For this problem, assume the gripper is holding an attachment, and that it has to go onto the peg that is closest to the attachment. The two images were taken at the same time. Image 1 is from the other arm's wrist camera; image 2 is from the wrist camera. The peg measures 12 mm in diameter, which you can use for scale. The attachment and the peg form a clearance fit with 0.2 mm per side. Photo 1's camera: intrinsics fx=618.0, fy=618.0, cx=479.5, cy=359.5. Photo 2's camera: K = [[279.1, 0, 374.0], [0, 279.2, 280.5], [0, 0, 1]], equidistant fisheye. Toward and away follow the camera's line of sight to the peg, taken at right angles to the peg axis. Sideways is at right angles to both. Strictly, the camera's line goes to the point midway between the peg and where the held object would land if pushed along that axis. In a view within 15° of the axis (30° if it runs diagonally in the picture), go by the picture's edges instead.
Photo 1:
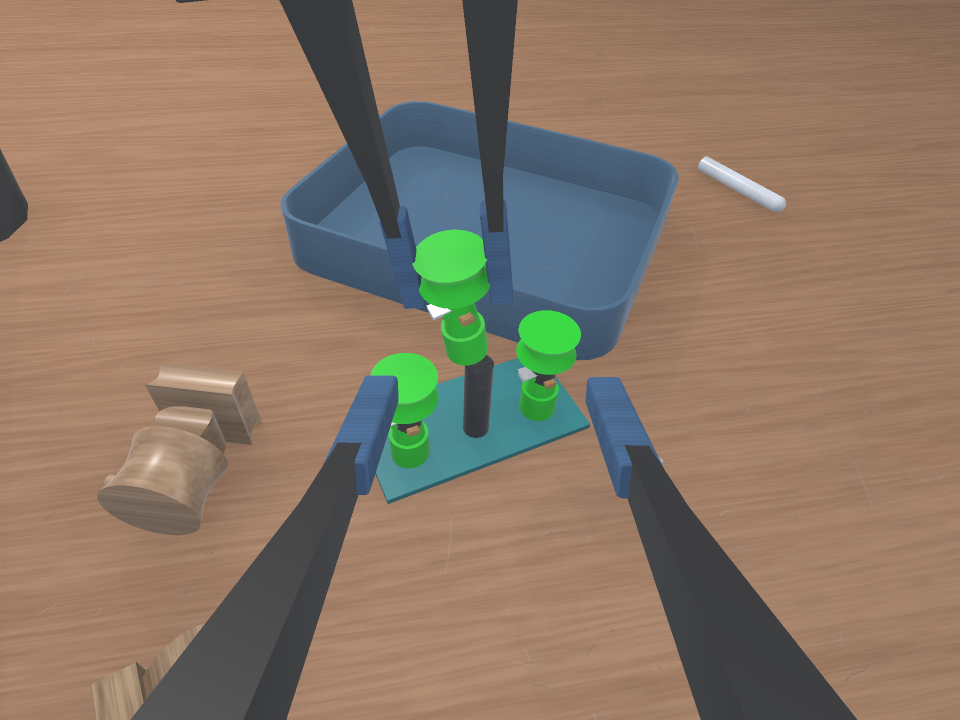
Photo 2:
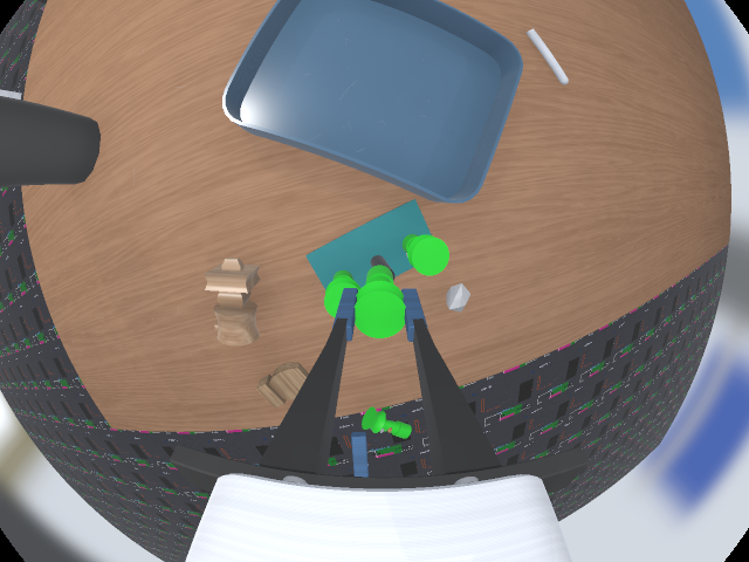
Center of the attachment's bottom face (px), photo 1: [467, 349]
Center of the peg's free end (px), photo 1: [479, 361]
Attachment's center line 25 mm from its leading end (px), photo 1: [459, 307]
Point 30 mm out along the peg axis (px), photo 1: [482, 306]
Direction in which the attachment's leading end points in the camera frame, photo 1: [0.10, 0.61, 0.78]
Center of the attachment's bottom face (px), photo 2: [379, 277]
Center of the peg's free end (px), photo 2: [386, 277]
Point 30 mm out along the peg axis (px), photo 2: [394, 291]
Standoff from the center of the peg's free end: 5.0 mm
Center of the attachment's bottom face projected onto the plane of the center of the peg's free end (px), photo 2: [378, 275]
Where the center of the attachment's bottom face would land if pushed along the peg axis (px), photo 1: [466, 357]

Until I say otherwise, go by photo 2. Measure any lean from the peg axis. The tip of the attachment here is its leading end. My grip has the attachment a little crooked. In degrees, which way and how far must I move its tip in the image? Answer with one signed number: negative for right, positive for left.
9°

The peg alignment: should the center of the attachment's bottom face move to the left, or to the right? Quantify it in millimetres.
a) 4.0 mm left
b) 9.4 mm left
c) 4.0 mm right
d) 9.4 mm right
c

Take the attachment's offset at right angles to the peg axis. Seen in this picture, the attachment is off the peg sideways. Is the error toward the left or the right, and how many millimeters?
Toward the left, 4.0 mm

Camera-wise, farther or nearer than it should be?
Nearer

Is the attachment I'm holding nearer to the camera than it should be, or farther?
It's nearer than it should be.
